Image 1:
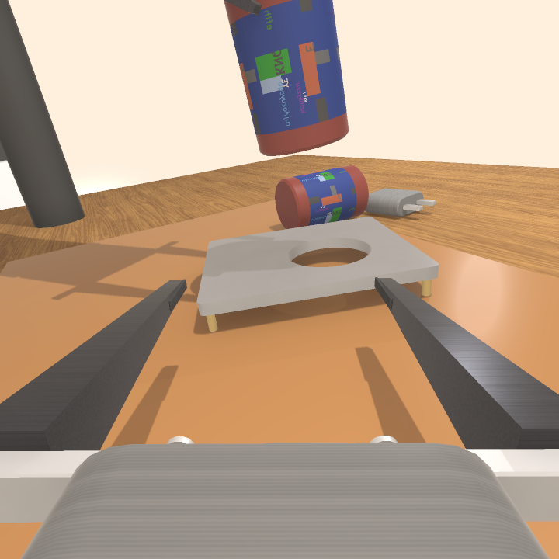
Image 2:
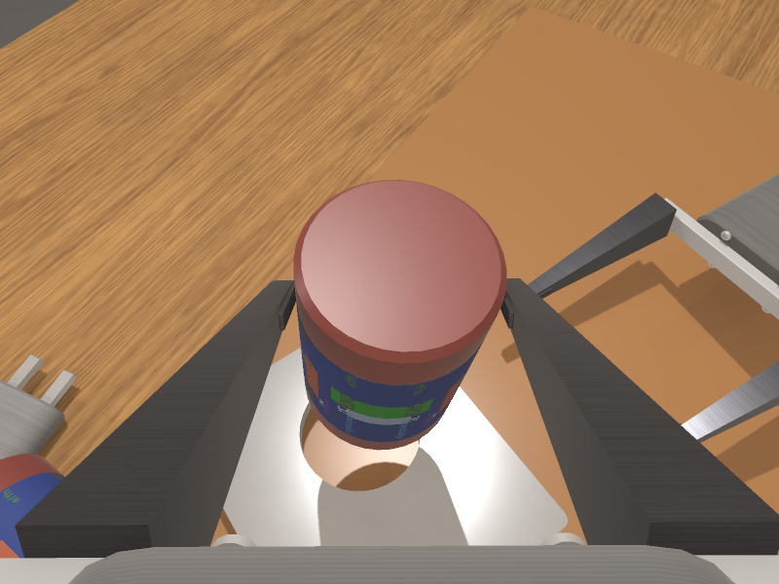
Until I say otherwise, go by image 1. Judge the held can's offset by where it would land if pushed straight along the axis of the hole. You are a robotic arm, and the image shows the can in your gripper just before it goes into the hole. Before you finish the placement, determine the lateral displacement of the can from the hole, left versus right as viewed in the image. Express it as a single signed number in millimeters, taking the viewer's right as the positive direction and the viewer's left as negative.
-10.0 mm
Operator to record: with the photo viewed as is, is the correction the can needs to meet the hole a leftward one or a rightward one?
Rightward
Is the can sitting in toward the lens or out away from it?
in
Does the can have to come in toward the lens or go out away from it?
out
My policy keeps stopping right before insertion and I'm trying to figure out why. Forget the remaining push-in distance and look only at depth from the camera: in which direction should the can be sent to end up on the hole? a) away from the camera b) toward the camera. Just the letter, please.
a
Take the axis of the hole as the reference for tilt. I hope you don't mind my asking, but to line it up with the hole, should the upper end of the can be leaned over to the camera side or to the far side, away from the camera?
Far side
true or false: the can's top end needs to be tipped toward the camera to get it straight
false
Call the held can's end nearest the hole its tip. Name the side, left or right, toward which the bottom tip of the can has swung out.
right
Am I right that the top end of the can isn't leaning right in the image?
Yes
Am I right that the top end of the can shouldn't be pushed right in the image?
No
